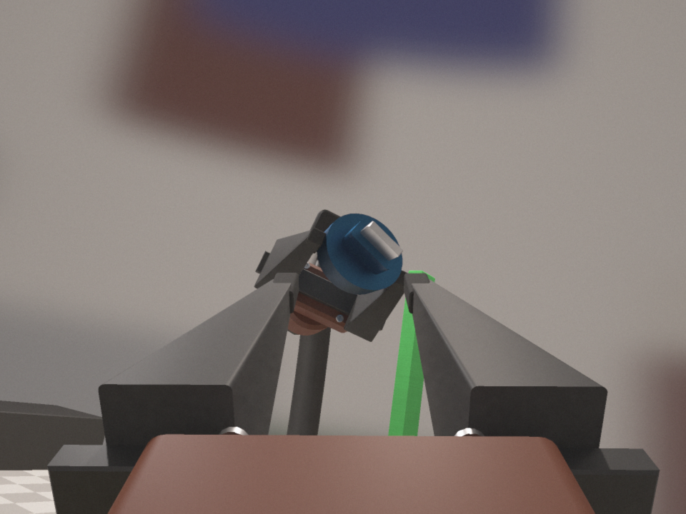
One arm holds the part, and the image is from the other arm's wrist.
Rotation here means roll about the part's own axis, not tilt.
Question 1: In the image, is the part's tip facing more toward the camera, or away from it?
Toward
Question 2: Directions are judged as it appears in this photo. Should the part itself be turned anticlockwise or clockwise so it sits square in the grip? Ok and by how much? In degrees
19° anticlockwise
